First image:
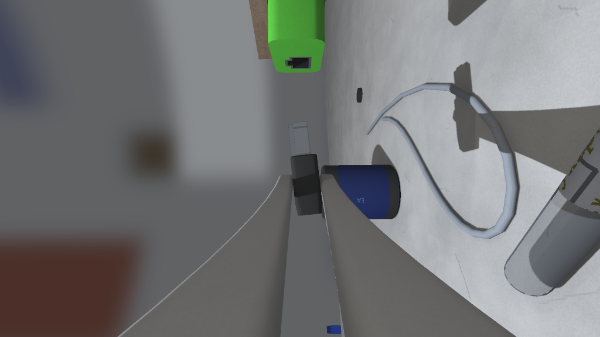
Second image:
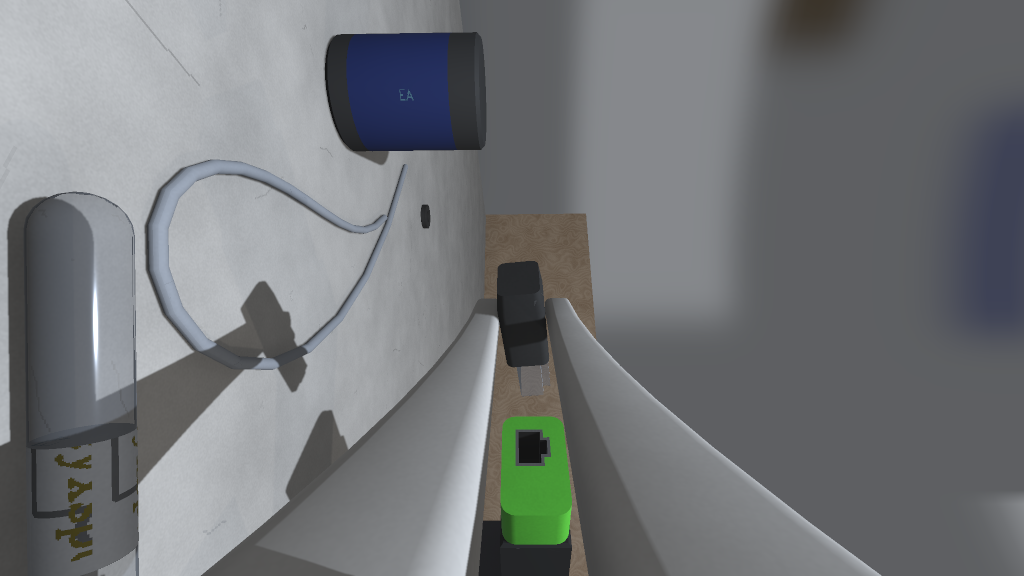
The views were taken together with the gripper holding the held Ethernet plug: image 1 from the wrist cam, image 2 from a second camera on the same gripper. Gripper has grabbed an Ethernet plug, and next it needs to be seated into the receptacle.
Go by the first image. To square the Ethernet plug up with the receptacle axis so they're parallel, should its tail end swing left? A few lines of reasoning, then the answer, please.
Tip at (300,125)
30 mm back along its center line: (307,189)
If it were straight, that would be at (300,189)
The difference has a component of 6.3 px right
At about 2.17 px/mm, that's 6.3 / 2.17 = 2.9 mm
Its tail end leans asin(2.9 / 30) = 6° that way, so its tip points left
=> yes

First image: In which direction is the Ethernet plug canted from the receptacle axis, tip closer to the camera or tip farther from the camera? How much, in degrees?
farther, 7°

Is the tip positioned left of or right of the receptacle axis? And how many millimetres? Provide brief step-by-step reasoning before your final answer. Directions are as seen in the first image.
Tip at (300,125), receptacle at (300,63)
Gap along the axis ≈ 27.3 mm
Pushed straight in, it lands at (299,65)
Its miss has a component of 1.2 px left
Scale that way ≈ 2.2 px/mm
Offset = 1.2 / 2.2 = 0.5 mm
=> left, 0.5 mm

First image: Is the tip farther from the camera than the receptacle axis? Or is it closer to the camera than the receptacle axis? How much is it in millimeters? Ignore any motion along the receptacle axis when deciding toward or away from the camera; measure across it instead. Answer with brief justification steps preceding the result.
The first image: tip at (300,125), receptacle at (300,63)
The second image: tip at (531,380), receptacle at (529,447)
Let g be the gap along the axis, d the offset away from the first image's camera, and s the offset to the right in the first image
s ≈ -0.5 mm
In the first image it looks 26.9 mm out along the axis: 0.94 g + 0.34 d = 26.9
In the second image it looks 19.3 mm out along the axis: 0.6 g + 0.8 d - 0.03 s = 19.3
Solving: g = 27.3 mm, d = 3.6 mm
=> farther, 3.6 mm
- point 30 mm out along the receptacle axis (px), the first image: (301,130)
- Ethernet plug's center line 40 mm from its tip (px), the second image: (518,280)
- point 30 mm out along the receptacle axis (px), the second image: (530,382)
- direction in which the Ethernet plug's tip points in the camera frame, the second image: [0.11, 0.75, 0.65]
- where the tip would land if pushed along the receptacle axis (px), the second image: (531,438)

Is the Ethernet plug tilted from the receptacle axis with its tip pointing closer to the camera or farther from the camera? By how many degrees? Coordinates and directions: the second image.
farther, 7°

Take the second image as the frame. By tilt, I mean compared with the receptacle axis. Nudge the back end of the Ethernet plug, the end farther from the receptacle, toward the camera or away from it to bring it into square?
Away from it

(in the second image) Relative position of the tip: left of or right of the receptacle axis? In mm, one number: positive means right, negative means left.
0.4
